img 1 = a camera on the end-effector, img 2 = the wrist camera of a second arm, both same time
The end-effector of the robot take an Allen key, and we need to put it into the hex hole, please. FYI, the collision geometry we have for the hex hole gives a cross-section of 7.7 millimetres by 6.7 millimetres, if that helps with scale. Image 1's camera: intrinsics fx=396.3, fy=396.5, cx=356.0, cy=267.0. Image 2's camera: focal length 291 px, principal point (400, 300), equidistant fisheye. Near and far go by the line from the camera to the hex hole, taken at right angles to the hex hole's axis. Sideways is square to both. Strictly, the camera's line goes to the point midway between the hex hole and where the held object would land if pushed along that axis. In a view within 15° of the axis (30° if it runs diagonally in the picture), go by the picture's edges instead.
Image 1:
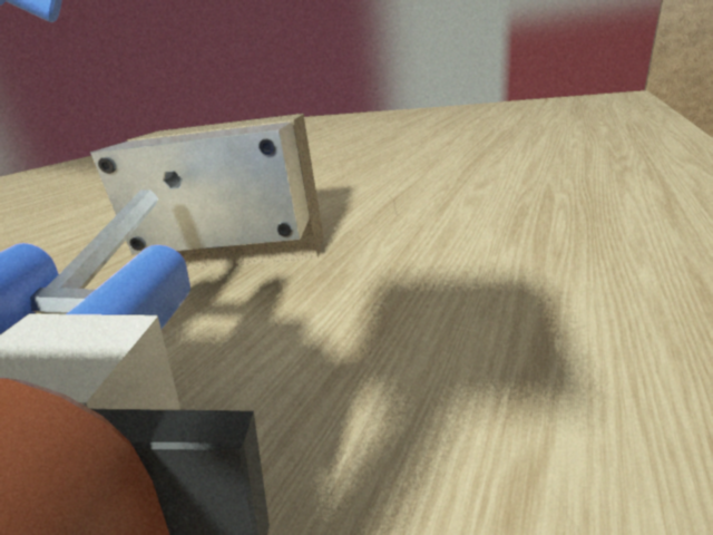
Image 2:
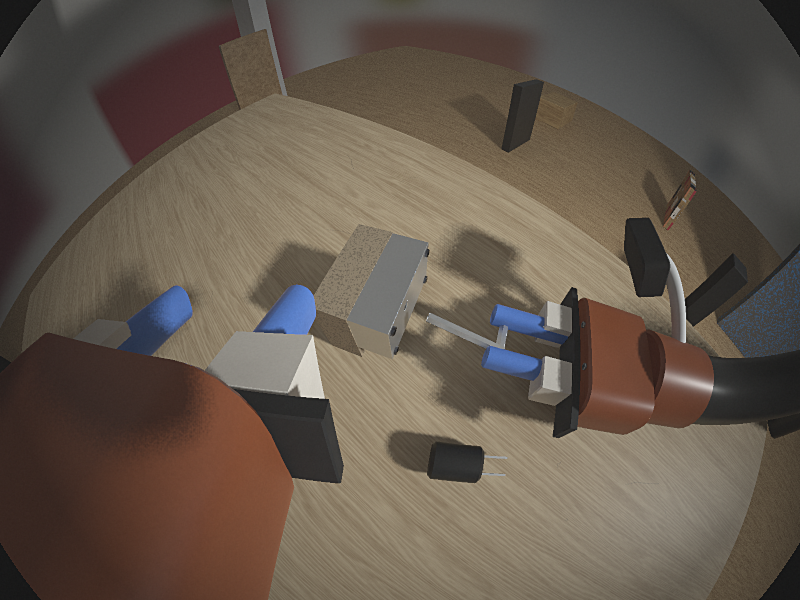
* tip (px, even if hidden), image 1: (149, 196)
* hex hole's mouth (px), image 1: (172, 180)
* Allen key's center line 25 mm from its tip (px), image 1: (114, 235)
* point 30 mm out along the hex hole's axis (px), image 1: (131, 202)
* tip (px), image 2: (427, 316)
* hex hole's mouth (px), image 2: (406, 305)
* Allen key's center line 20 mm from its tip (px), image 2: (454, 329)
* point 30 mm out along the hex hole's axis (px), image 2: (448, 319)
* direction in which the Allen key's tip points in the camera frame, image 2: [-0.91, -0.42, 0.03]
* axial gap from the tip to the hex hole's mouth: 16 mm
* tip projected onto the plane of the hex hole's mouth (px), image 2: (405, 309)
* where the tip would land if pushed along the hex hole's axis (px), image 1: (169, 185)

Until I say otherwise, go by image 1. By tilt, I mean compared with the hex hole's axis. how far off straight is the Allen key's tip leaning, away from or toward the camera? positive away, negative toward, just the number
-5.8°

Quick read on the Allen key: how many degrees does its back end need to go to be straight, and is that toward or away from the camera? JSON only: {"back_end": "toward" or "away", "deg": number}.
{"back_end": "toward", "deg": 5.8}

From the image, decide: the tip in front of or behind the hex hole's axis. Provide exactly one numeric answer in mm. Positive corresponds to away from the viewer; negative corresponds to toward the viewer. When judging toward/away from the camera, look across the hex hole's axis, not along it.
3

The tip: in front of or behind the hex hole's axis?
behind

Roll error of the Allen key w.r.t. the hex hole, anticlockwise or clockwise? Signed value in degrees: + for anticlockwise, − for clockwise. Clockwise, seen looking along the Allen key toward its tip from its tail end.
-7.3

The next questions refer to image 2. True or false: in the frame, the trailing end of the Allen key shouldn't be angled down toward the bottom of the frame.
True

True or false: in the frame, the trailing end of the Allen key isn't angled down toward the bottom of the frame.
False
